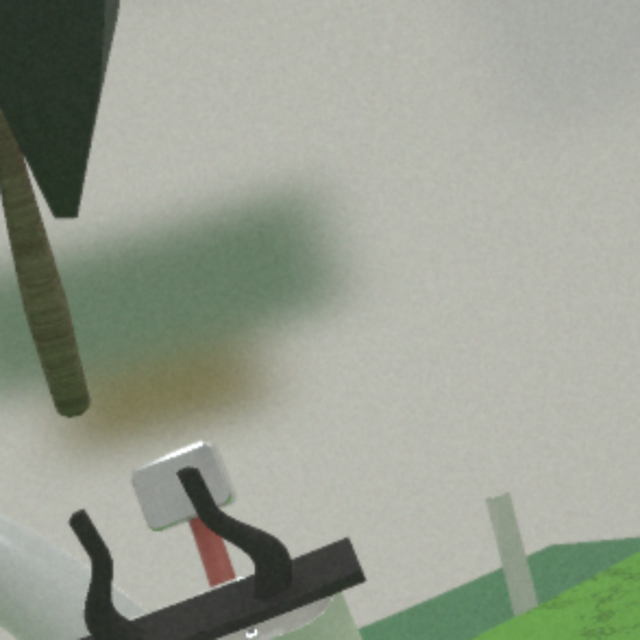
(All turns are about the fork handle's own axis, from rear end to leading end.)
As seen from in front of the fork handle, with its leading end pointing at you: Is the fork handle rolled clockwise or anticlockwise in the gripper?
clockwise

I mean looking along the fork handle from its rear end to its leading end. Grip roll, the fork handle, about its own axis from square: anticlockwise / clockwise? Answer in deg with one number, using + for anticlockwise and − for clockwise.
19
